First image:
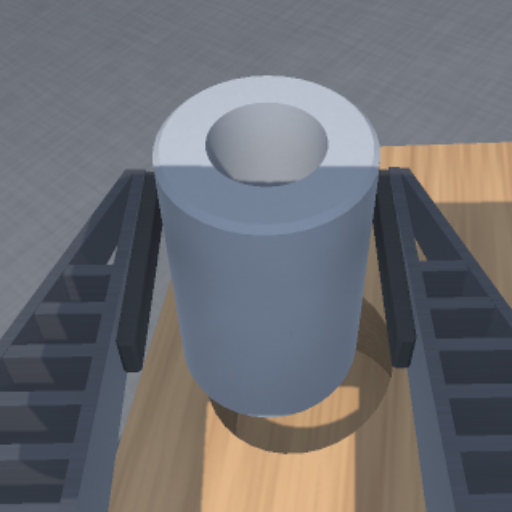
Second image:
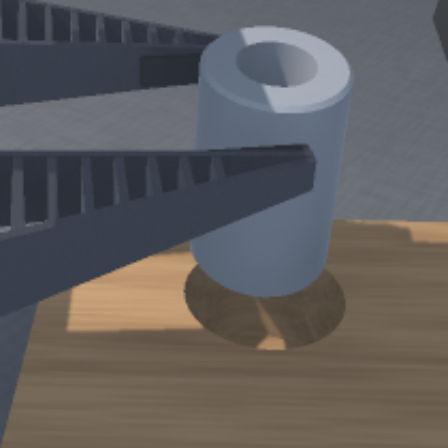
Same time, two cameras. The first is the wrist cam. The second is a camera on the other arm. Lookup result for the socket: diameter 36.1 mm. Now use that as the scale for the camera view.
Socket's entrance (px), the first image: (298, 358)
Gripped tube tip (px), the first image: (270, 334)
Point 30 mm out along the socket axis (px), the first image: (265, 262)
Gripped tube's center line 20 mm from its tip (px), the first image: (268, 265)
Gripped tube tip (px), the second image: (257, 241)
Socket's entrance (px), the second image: (264, 293)
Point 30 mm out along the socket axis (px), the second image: (269, 171)
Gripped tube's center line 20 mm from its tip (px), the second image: (265, 171)
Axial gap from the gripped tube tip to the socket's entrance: 11.0 mm
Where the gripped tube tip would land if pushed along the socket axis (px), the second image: (255, 284)
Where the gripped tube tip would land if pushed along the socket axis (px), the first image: (281, 365)

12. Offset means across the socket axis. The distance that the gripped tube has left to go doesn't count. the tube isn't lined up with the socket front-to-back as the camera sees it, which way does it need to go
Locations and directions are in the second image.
forward, toward the camera

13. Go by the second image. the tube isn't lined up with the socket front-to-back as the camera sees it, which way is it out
back, away from the camera

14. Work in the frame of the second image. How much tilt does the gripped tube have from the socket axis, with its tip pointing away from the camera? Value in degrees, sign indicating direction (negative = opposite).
11

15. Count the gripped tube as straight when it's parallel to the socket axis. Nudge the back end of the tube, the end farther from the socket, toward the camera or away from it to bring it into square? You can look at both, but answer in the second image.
Away from it

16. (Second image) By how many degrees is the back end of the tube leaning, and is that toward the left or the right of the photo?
3°, toward the right.

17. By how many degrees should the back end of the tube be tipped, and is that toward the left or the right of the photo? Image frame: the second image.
3°, toward the left.
